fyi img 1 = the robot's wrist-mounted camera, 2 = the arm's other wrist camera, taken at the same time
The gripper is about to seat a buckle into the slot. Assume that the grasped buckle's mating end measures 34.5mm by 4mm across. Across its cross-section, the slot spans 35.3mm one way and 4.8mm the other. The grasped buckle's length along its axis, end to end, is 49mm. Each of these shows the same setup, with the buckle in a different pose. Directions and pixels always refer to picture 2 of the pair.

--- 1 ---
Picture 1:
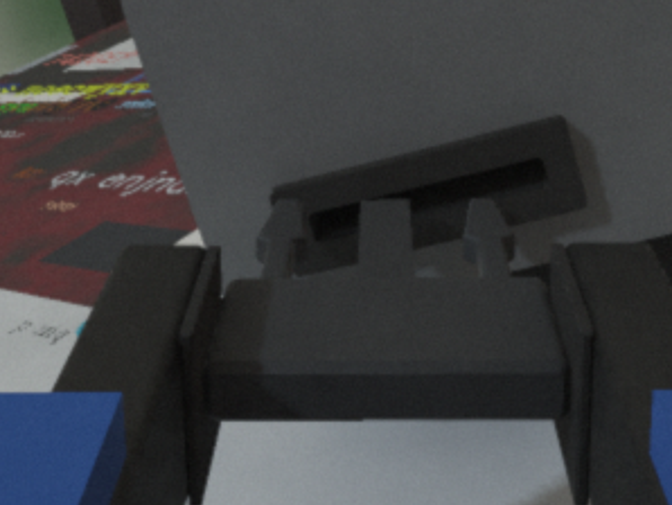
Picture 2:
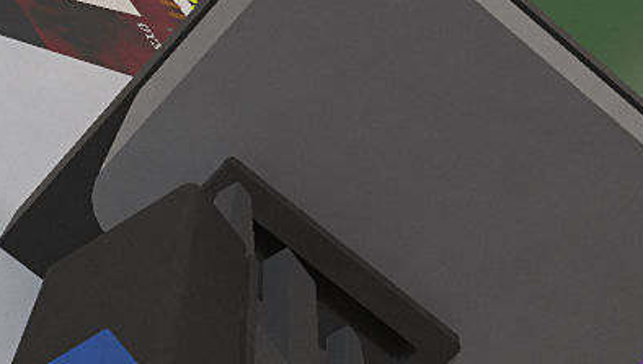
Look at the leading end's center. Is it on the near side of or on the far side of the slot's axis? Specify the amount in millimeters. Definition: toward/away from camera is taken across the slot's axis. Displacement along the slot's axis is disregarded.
Near side, 4.5 mm

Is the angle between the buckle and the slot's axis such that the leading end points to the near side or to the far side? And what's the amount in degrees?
Near side, 2°

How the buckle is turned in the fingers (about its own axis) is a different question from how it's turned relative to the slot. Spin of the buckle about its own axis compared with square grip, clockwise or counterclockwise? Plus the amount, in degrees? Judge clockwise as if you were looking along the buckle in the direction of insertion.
0°
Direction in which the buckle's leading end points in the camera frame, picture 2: [0.00, -0.28, 0.96]

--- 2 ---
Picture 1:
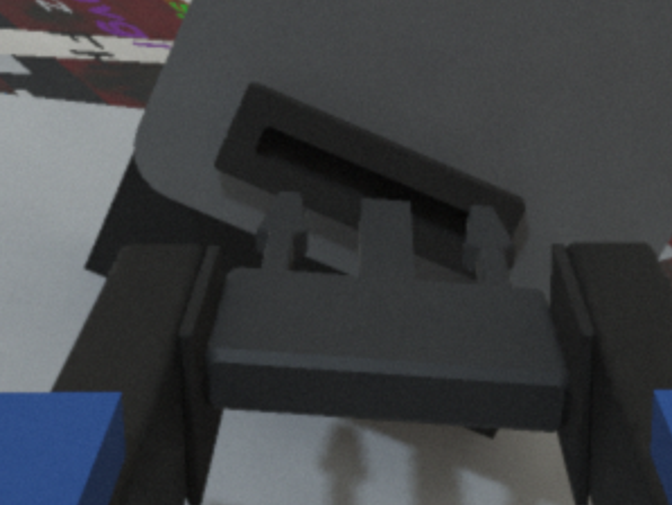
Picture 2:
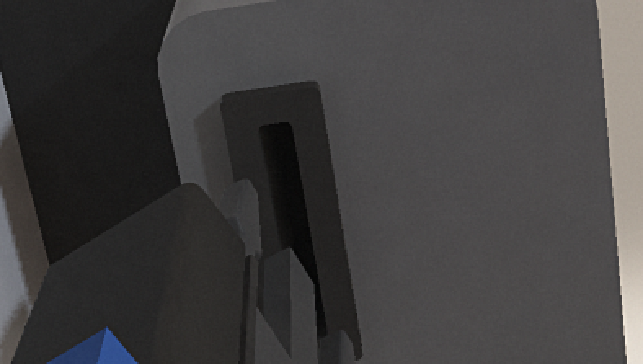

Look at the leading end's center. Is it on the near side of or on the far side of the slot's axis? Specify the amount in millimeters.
Far side, 3.1 mm

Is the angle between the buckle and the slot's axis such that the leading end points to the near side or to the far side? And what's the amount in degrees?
Near side, 1°

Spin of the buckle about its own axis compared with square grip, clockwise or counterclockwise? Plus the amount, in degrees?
Clockwise, 5°
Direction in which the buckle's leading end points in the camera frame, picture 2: [0.00, -0.28, 0.96]
